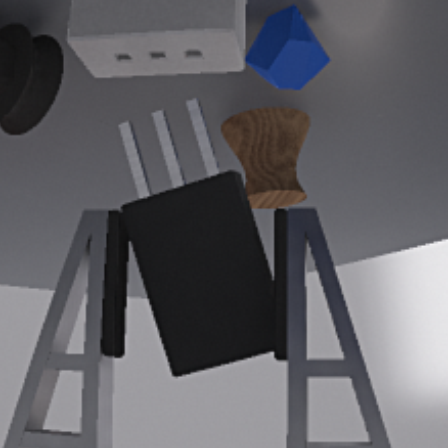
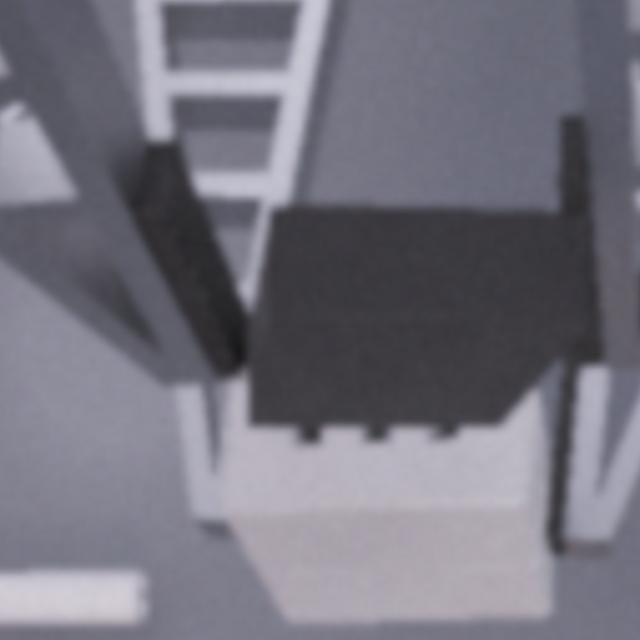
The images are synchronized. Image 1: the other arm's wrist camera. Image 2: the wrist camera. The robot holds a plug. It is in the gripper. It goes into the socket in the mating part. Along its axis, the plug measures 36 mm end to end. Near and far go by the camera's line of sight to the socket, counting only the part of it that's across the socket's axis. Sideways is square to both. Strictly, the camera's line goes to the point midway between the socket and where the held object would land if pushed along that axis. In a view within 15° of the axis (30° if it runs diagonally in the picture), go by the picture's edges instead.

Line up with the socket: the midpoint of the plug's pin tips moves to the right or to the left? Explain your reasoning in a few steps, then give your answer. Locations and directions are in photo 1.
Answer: Leading end at [158, 112], socket at [157, 56]
Gap along the axis ≈ 7.1 mm
Pushed straight in, it lands at [161, 65]
Its miss has a component of 5.1 px to the right
Scale that way ≈ 7.07 px/mm
Offset = 5.1 / 7.07 = 0.7 mm
Answer: Left
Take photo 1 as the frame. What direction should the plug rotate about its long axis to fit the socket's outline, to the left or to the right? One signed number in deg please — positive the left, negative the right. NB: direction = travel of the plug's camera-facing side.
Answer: -4
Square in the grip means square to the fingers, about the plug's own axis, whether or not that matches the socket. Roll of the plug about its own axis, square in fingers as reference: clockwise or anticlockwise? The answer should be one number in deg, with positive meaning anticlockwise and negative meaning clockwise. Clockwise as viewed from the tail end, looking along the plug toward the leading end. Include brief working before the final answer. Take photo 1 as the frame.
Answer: Across its leading end, its midline runs from [120, 125] to [197, 98]
Square in the fingers, that would run from [120, 125] to [197, 99]
So it's rolled about 2° anticlockwise
Answer: 2
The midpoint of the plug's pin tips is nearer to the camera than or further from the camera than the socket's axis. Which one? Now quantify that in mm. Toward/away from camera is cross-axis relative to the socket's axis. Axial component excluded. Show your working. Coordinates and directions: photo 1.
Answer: Photo 1: leading end at [158, 112], socket at [157, 56]
Photo 2: leading end at [355, 421], socket at [375, 428]
Let g be the gap along the axis, d the offset away from photo 1's camera, and s the offset to the right in photo 1
s ≈ 0.7 mm
In photo 1 it looks 7.7 mm out along the axis: 0.9 g + 0.44 d = 7.7
In photo 2 it looks 0.9 mm out along the axis: 0.48 g - 0.72 d - 0.51 s = 0.9
Solving: g = 7.1 mm, d = 3.0 mm
Answer: 3.0 mm further
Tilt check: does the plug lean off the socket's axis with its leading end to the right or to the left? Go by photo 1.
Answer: Left
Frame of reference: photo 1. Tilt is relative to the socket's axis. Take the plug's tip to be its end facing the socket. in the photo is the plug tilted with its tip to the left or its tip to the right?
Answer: left
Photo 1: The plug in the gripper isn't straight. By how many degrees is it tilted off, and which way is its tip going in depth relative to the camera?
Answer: 9°, tip toward the camera
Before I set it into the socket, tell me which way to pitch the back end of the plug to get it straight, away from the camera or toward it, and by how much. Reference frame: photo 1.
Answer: Toward the camera by 9°
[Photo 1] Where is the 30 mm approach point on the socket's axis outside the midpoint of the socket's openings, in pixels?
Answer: [144, 272]
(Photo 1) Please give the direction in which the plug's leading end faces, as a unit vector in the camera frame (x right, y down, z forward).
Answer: [-0.30, -0.95, 0.11]
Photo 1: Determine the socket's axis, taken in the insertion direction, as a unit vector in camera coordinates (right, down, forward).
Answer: [0.01, -0.95, 0.32]
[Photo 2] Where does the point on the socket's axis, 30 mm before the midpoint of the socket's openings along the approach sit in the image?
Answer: [296, 201]
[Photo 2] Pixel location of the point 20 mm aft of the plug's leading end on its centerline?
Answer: [391, 343]
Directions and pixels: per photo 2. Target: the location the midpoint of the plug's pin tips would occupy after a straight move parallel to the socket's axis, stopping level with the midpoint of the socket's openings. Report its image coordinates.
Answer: [372, 465]
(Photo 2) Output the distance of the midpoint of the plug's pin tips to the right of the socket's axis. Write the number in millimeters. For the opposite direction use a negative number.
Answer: -1.2
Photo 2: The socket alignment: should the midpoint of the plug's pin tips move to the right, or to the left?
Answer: Right
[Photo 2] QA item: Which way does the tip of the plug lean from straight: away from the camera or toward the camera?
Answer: The tip leans 19° away from the camera.
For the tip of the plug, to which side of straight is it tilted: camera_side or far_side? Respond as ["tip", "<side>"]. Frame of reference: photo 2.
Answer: ["tip", "far_side"]
